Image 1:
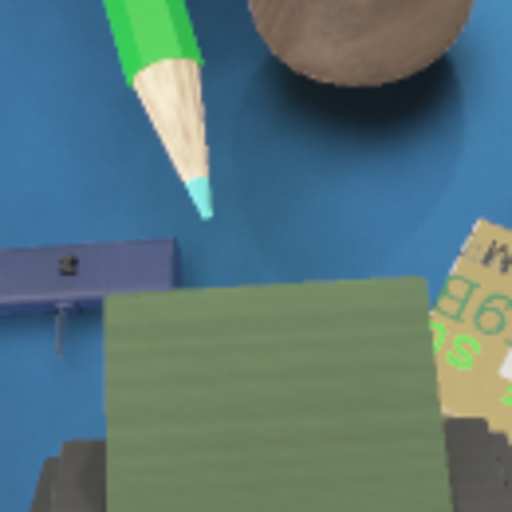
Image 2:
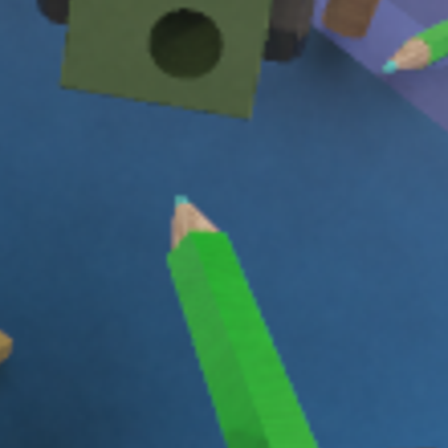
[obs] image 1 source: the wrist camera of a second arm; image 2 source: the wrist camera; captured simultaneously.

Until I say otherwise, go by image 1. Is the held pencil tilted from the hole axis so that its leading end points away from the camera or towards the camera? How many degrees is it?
1 degree away
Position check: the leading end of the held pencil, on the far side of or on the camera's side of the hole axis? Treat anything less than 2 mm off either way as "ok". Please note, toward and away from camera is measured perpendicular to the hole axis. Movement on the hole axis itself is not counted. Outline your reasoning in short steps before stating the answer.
Image 1: leading end at [208, 218], hole at [235, 318]
Image 2: leading end at [179, 198], hole at [185, 44]
Let g be the gap along the axis, d the offset away from image 1's camera, and s the offset to the right in image 1
s ≈ -2.7 mm
In image 1 it looks 13.2 mm out along the axis: 0.96 g - 0.27 d = 13.2
In image 2 it looks 24.3 mm out along the axis: 0.32 g + 0.94 d + 0.1 s = 24.3
Solving: g = 19.3 mm, d = 19.6 mm
Answer: Far side
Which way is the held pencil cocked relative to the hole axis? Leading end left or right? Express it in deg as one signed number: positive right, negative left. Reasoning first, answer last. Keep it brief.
Leading end at [208, 218]
30 mm back along its center line: [150, 24]
If it were straight, that would be at [199, 19]
The difference has a component of 49.0 px left
At about 7.08 px/mm, that's 49.0 / 7.08 = 6.9 mm
Its rear end leans asin(6.9 / 30) = 13° that way, so its leading end points right
Answer: 13
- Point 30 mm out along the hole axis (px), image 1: [223, 79]
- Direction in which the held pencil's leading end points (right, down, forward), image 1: [0.28, 0.88, -0.37]
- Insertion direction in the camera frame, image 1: [0.05, 0.91, -0.41]
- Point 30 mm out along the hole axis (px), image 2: [170, 107]
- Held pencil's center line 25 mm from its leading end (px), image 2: [206, 269]
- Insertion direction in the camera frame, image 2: [0.01, -0.36, 0.93]
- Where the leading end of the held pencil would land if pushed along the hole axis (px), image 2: [187, 152]
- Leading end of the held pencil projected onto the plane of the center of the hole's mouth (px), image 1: [214, 361]
